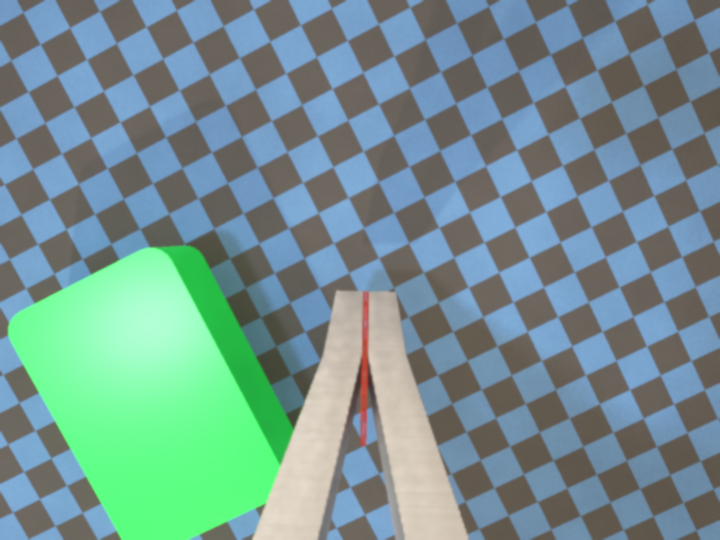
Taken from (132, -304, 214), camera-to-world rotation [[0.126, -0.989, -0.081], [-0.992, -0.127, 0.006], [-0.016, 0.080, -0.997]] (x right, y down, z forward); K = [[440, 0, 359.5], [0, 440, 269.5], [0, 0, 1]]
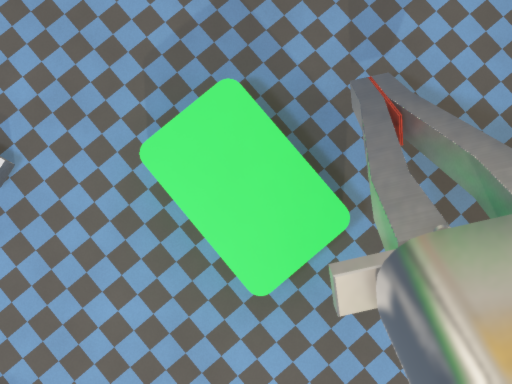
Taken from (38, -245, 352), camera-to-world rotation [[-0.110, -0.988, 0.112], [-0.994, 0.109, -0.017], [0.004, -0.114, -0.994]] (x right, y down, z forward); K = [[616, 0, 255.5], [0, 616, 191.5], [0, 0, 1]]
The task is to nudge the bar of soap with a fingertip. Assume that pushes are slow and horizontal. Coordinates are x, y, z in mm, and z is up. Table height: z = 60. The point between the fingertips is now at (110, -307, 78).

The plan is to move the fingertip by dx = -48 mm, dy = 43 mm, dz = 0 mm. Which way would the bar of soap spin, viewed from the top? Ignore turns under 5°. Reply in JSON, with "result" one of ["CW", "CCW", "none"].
{"result": "CW"}

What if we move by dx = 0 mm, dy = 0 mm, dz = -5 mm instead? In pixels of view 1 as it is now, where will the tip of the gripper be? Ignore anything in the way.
(365, 303)

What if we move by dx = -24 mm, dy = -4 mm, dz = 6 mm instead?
(369, 389)

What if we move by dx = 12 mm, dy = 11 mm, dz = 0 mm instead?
(336, 263)
